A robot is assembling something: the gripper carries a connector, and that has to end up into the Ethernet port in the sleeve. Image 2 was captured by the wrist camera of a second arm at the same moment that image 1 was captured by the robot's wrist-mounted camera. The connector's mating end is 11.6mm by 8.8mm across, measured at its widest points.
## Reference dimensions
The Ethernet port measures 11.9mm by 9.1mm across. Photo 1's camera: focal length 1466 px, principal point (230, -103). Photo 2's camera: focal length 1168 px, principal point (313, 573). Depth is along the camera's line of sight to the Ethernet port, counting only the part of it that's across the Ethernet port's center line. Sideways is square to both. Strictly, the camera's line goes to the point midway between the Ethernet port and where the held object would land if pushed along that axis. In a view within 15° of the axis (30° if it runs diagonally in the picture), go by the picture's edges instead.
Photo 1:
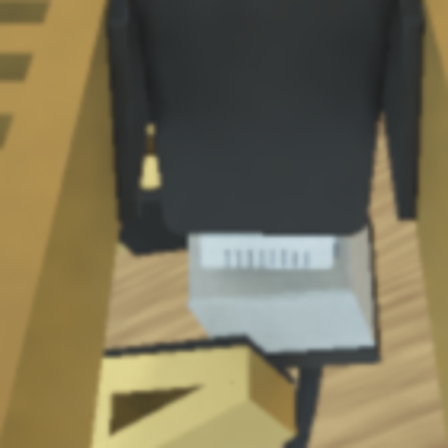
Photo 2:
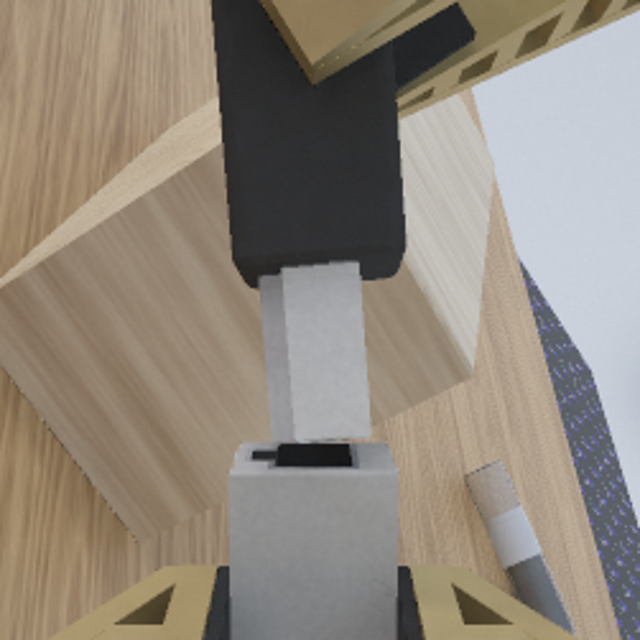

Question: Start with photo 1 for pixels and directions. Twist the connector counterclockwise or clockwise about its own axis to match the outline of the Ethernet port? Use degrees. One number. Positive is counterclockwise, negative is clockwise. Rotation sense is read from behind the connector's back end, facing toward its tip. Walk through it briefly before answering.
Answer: Across its tip, its midline runs from (203, 234) to (330, 235)
Matched to the Ethernet port, that would run from (203, 235) to (330, 234)
So it's rolled about 1° clockwise
Final answer: 1
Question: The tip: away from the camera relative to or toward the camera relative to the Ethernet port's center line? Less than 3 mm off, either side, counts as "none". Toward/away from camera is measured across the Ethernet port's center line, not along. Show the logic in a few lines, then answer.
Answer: Photo 1: tip at (267, 235), Ethernet port at (268, 221)
Photo 2: tip at (333, 440), Ethernet port at (313, 455)
Let g be the gap along the axis, d the offset away from photo 1's camera, and s the offset to the right in photo 1
s ≈ -0.6 mm
In photo 1 it looks -1.1 mm out along the axis: 0.39 g + 0.92 d + 0.01 s = -1.1
In photo 2 it looks 1.4 mm out along the axis: 0.98 g - 0.07 d + 0.16 s = 1.4
Solving: g = 1.4 mm, d = -1.8 mm
Final answer: none
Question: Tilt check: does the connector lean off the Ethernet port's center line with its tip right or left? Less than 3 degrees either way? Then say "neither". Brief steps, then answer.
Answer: Tip at (267, 235)
30 mm back along its center line: (265, 62)
If it were straight, that would be at (195, 93)
The difference has a component of 76.4 px right
At about 13.35 px/mm, that's 76.4 / 13.35 = 5.7 mm
Its back end leans asin(5.7 / 30) = 11° that way, so its tip points left
Final answer: left
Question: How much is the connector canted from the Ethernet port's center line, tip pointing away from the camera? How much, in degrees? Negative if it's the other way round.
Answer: 0
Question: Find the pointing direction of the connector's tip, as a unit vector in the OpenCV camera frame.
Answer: [0.02, 0.62, 0.79]
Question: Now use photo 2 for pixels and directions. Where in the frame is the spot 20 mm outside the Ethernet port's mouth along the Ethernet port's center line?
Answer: (313, 226)
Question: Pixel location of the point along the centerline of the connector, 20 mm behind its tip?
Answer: (316, 215)
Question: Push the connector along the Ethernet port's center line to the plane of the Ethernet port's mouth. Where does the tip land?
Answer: (333, 454)
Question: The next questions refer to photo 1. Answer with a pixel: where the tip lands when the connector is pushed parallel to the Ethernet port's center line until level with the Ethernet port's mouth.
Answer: (269, 240)
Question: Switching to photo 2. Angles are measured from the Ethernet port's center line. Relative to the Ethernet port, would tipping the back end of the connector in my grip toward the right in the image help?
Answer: Yes
